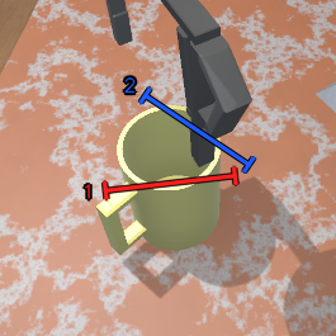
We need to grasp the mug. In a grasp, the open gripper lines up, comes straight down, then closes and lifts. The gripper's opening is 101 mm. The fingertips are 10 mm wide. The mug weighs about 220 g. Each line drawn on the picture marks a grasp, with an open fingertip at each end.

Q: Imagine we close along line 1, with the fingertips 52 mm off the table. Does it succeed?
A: Yes
